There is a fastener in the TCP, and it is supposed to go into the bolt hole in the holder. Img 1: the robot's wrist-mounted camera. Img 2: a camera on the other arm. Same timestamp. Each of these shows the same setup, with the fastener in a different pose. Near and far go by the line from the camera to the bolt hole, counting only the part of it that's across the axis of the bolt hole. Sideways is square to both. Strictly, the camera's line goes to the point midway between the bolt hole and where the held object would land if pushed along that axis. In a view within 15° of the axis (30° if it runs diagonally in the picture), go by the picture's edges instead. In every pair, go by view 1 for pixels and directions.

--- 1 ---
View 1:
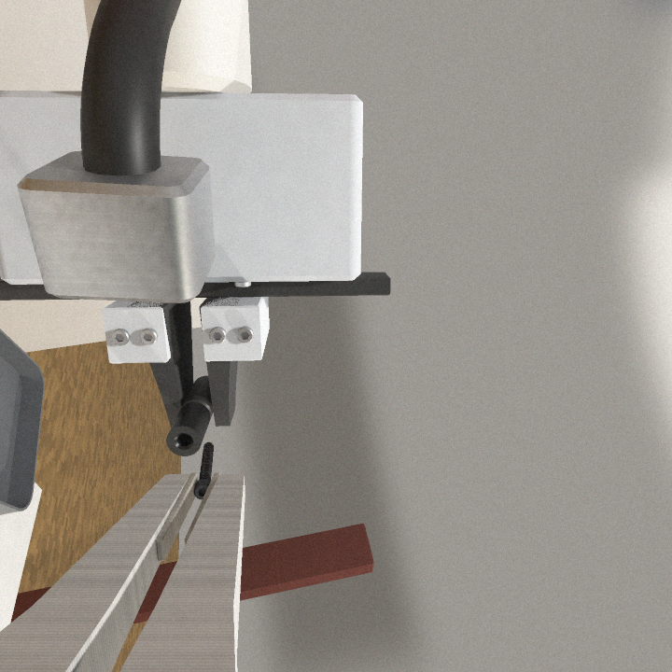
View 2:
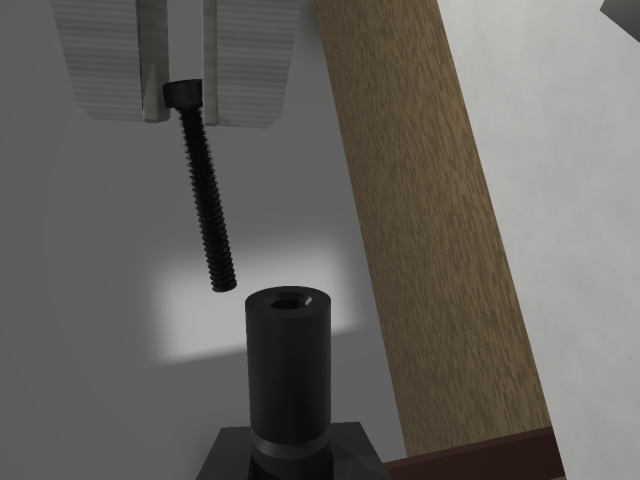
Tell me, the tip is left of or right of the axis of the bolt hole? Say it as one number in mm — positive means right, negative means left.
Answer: 7.1
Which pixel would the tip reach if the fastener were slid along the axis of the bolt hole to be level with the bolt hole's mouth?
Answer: [209, 443]

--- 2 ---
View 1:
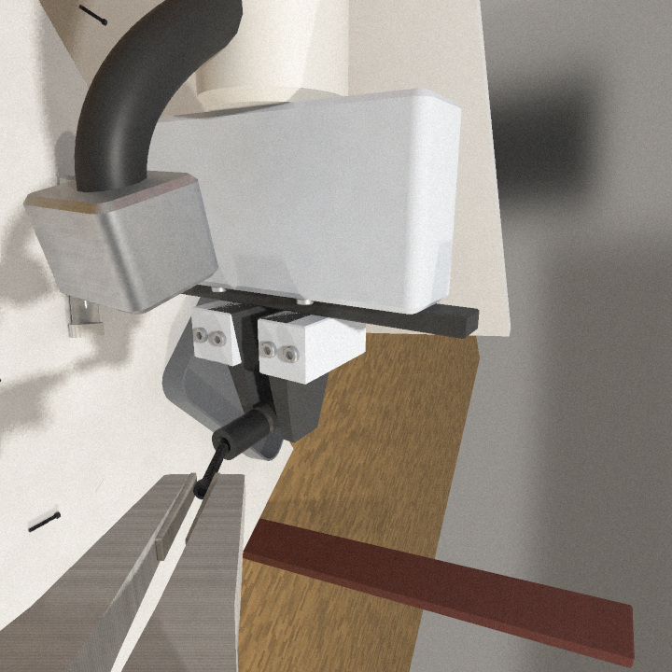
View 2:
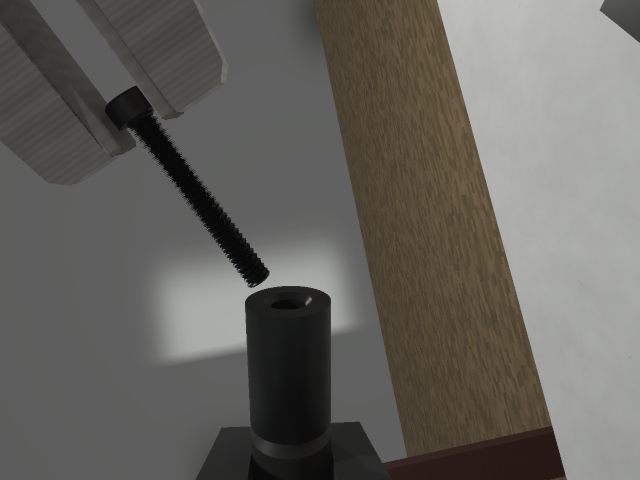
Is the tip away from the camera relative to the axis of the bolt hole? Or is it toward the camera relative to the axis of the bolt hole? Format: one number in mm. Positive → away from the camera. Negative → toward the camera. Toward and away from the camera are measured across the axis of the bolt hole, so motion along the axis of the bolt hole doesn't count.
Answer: -3.5
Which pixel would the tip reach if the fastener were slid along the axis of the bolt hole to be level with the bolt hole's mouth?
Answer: [230, 442]

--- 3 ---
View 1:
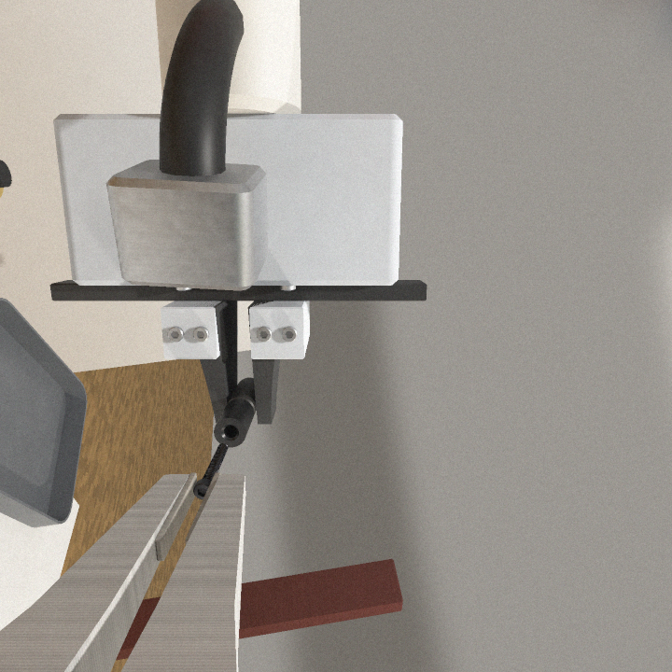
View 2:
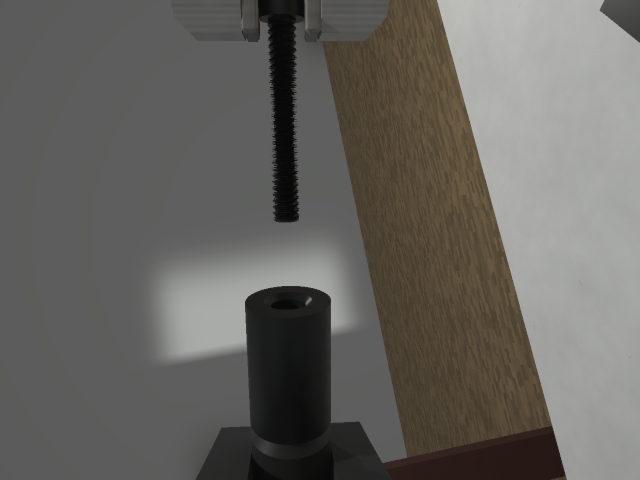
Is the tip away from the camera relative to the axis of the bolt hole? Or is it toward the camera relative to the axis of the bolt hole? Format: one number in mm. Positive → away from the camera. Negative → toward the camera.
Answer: 0.0
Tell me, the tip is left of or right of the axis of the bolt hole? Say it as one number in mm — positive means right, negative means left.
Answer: 0.0
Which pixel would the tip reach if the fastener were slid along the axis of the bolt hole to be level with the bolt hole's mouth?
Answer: [230, 432]

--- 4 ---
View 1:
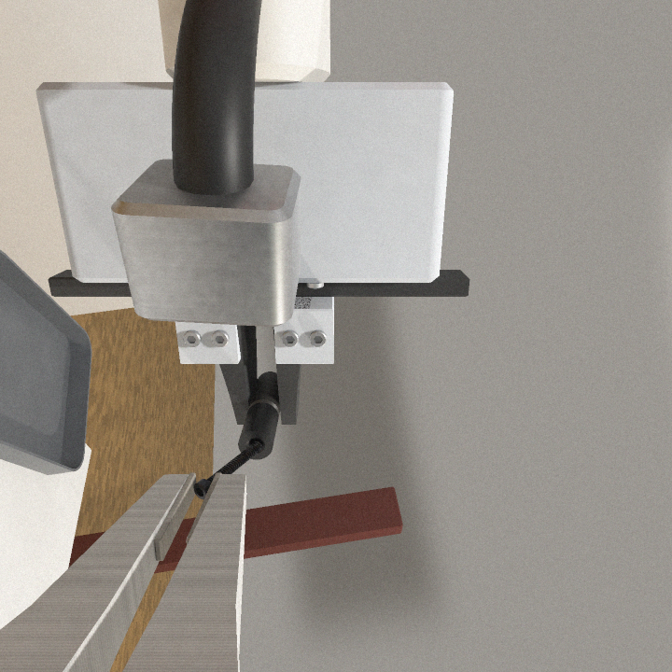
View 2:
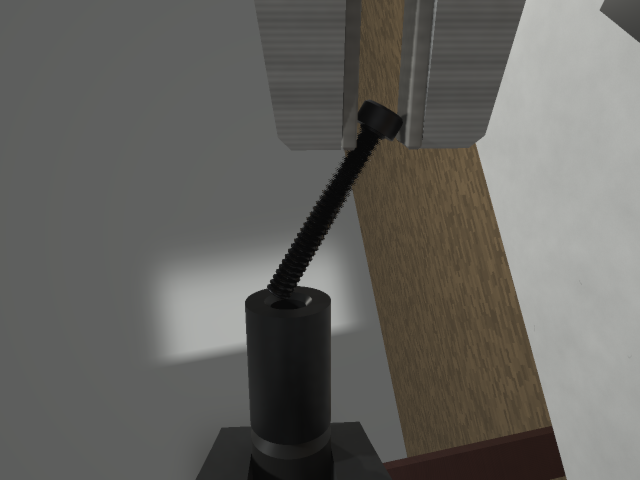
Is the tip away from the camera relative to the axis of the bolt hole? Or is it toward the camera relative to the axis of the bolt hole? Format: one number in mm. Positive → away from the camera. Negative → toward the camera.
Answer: -1.3
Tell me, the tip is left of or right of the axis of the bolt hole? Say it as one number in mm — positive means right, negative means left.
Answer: 0.9
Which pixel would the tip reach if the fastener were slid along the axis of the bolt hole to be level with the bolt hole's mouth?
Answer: [259, 442]

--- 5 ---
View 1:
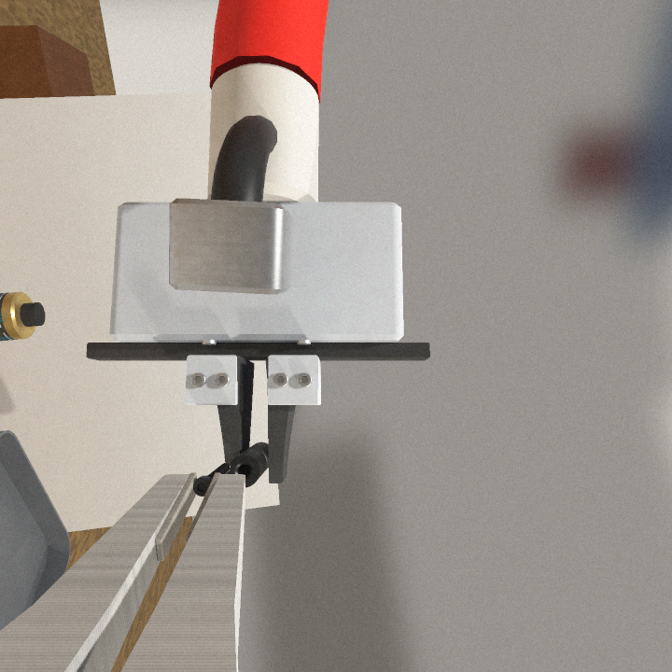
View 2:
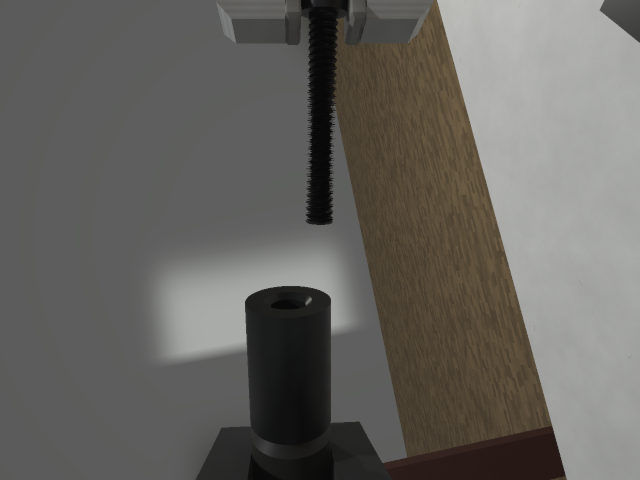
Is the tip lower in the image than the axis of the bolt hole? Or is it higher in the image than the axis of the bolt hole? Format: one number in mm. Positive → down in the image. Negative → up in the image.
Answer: -2.6
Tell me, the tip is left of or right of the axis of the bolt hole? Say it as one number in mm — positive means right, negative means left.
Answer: -3.5
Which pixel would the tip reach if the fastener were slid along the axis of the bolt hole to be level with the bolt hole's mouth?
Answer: [232, 462]

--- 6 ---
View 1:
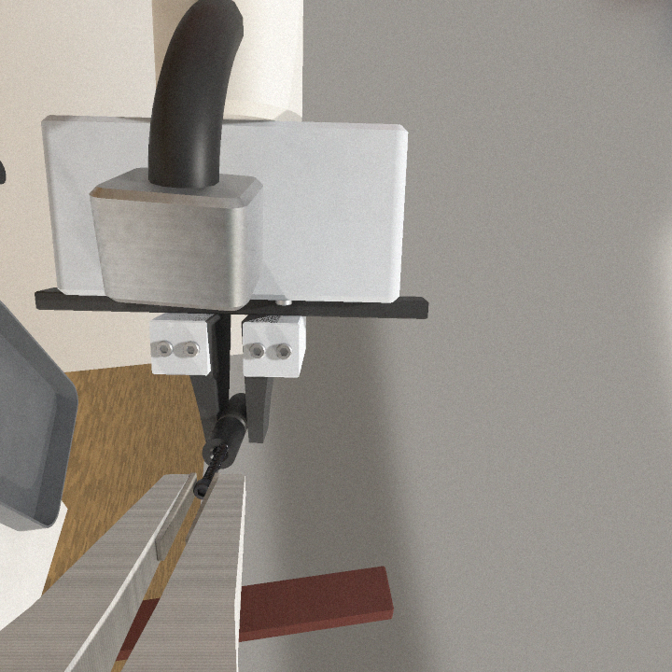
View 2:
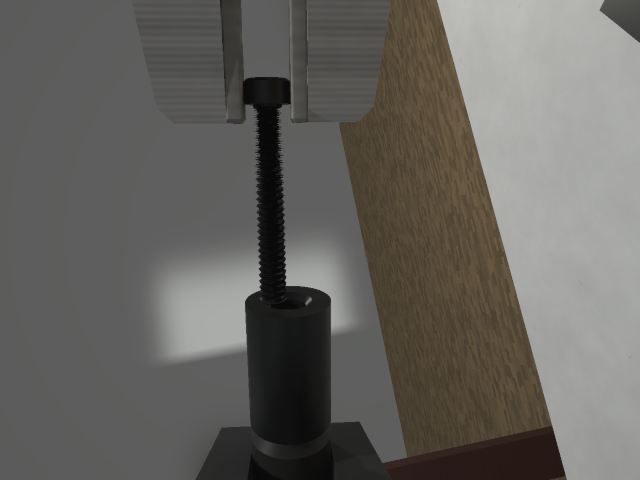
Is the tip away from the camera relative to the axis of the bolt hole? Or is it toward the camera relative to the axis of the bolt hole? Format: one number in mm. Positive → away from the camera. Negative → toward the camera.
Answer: -3.1
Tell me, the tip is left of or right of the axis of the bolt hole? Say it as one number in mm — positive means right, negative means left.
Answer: 0.4
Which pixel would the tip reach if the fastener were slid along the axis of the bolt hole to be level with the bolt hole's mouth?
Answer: [224, 445]
